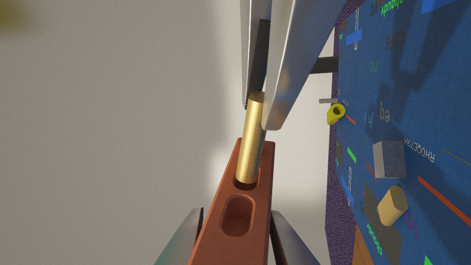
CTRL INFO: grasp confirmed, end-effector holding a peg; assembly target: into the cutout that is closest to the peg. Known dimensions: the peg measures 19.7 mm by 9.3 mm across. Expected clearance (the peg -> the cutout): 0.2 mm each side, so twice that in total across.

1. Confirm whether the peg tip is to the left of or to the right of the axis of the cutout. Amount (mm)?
Right, 0.1 mm

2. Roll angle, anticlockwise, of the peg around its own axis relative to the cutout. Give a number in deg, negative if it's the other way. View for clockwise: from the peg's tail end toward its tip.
0

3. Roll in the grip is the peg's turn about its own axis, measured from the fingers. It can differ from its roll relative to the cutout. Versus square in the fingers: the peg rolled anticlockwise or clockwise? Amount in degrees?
Clockwise, 25°

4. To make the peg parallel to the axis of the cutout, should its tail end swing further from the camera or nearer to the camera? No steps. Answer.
Nearer

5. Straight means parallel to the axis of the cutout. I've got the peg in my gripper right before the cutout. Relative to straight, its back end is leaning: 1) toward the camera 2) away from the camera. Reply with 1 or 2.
2

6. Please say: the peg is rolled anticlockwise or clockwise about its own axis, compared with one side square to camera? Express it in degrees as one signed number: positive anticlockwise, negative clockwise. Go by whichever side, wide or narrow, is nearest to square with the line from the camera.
-2
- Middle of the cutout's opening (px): (246, 175)
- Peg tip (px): (247, 171)
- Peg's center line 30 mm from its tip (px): (259, 108)
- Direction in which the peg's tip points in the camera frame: [-0.14, 0.91, 0.38]
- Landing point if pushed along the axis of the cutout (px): (247, 175)
